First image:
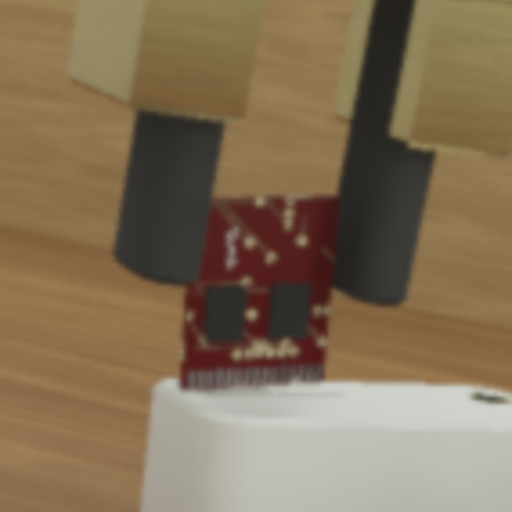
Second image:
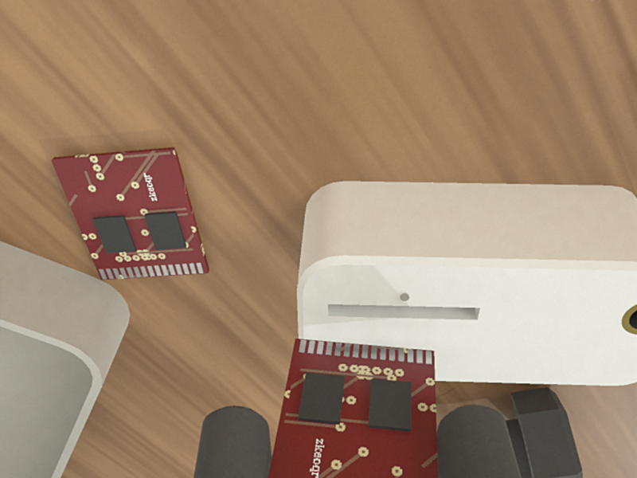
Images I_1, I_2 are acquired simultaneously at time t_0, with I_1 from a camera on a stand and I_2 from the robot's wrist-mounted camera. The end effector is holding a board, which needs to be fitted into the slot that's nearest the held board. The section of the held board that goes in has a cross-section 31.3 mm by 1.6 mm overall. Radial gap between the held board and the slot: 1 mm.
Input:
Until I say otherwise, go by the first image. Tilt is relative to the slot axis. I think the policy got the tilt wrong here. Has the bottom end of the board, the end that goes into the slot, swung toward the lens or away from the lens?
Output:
away

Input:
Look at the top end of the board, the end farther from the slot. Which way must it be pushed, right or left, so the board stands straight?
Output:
Right

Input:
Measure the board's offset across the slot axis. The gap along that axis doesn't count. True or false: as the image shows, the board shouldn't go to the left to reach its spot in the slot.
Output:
True

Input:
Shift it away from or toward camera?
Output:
Away

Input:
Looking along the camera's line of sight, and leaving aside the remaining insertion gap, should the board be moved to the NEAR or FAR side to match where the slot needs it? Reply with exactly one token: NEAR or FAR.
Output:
FAR
